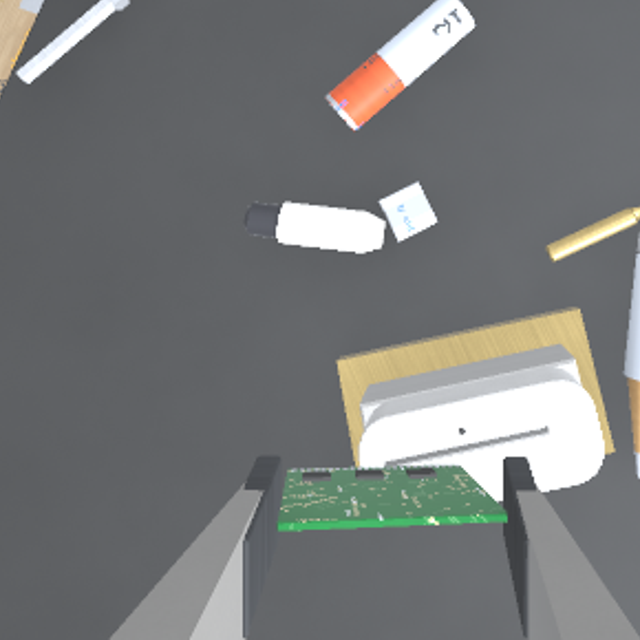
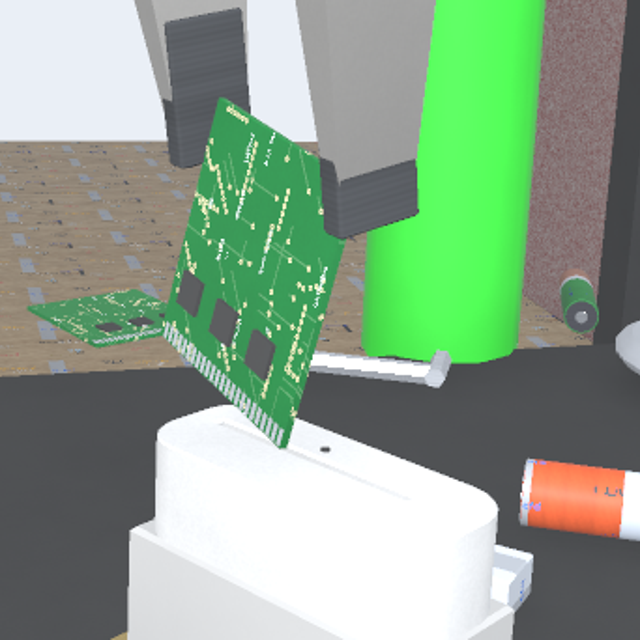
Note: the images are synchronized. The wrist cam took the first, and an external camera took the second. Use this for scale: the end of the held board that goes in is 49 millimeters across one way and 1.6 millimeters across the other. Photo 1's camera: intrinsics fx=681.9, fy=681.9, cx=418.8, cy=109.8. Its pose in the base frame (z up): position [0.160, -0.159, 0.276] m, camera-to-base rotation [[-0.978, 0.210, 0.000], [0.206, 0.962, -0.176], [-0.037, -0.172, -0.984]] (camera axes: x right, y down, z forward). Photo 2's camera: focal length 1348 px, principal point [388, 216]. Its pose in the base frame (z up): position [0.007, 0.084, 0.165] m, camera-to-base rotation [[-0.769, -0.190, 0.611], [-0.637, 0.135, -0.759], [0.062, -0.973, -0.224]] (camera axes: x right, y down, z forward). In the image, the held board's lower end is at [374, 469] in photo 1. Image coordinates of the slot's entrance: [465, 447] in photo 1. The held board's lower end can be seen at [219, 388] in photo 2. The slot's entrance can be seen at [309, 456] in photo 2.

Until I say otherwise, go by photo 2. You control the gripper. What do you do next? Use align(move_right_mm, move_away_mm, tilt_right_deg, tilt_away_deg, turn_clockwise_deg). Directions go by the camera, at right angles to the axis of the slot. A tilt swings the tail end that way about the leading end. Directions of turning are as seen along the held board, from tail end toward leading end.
align(18.3, -19.1, -12, 5, -12)
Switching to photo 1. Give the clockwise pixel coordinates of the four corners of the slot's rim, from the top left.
[382, 460], [546, 425], [548, 433], [383, 468]
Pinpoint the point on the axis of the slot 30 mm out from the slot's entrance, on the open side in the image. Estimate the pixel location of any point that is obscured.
[468, 484]
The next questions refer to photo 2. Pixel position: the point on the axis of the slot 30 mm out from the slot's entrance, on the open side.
[317, 307]
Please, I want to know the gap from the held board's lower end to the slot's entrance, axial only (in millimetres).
6.1 mm
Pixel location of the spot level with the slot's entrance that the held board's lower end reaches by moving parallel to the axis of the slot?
[218, 416]
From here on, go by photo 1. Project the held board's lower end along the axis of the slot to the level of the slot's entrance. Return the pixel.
[376, 462]
